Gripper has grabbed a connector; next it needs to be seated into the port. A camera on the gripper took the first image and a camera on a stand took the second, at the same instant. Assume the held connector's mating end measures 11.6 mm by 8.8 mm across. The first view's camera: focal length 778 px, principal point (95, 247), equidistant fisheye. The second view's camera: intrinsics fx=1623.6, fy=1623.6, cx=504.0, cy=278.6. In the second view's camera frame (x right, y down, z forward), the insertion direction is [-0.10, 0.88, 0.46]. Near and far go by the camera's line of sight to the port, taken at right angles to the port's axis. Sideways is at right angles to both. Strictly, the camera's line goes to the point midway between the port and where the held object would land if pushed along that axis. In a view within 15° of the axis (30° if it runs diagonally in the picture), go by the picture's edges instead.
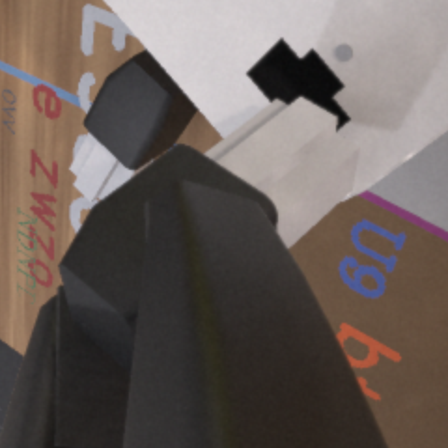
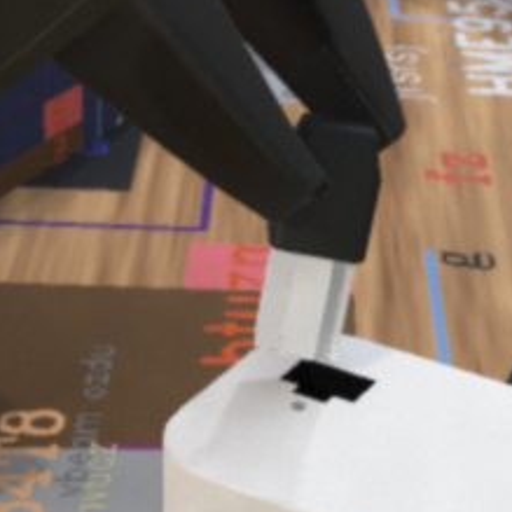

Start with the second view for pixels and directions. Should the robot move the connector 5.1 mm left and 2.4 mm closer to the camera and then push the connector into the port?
Not yet. That move goes the wrong way. Tilt the connector's rear end 8° left and 16° closer to the camera, pivoting on its tip. Roll it 31° clockwise, as seen from its rear end. Move the connector 5.1 mm right and 2.4 mm closer to the camera. Then slide it straight in.
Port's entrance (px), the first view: (297, 95)
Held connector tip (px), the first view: (316, 142)
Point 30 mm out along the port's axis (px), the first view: (144, 204)
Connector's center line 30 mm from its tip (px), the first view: (121, 303)
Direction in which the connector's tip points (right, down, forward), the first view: [0.74, -0.57, 0.35]
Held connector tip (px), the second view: (294, 347)
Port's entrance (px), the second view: (328, 379)
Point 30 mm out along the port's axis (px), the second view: (338, 190)
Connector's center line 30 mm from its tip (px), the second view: (335, 144)
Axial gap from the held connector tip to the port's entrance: 3.7 mm
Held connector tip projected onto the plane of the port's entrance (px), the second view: (293, 369)
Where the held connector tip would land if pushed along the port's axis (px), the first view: (329, 131)
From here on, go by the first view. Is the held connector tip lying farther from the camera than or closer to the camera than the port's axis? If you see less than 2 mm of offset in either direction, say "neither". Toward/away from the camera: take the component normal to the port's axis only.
neither
